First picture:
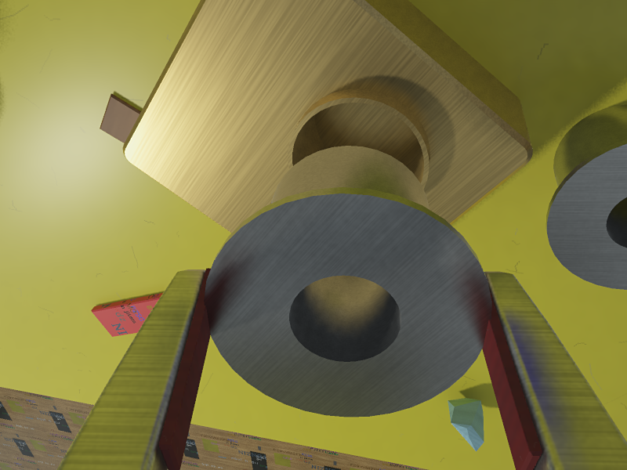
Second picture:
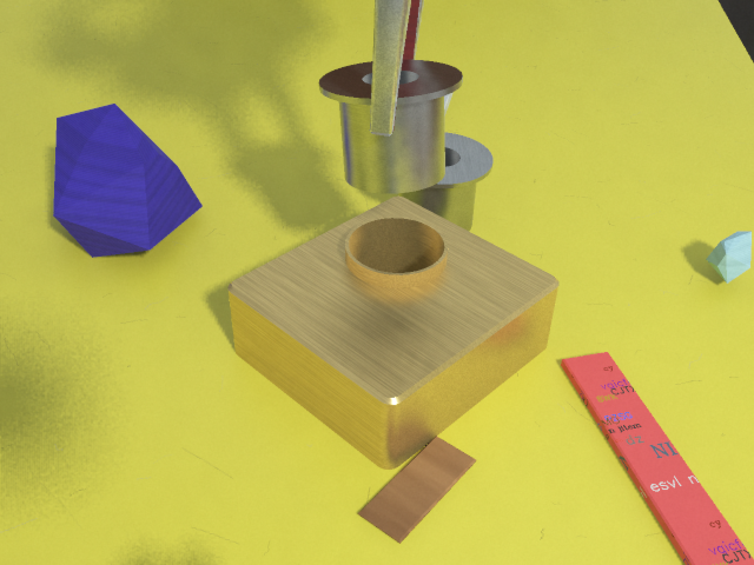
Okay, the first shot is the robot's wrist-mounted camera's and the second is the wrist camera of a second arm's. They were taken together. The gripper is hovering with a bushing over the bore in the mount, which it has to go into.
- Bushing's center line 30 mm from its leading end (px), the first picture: (345, 310)
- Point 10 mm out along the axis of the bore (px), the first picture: (350, 185)
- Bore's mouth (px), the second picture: (396, 244)
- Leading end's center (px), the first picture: (349, 220)
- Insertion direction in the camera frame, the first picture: [0.21, -0.58, 0.78]
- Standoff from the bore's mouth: 27.0 mm
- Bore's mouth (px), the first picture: (356, 165)
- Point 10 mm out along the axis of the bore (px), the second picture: (397, 220)
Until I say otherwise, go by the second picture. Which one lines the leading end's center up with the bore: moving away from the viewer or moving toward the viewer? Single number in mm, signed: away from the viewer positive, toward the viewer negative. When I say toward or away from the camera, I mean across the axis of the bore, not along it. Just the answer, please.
-2.5
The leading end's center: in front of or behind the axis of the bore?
Behind
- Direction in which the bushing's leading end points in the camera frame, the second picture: [0.05, 0.87, 0.48]
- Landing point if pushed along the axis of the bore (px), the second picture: (392, 240)
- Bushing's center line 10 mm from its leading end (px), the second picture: (393, 145)
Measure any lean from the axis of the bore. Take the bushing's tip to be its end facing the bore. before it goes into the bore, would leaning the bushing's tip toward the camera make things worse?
yes
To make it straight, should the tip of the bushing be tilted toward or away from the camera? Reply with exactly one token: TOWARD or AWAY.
AWAY
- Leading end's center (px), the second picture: (394, 173)
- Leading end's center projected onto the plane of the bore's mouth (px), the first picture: (366, 160)
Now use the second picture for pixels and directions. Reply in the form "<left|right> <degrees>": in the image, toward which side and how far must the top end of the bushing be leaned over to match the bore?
right 5
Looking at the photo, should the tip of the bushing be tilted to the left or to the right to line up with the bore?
To the left.
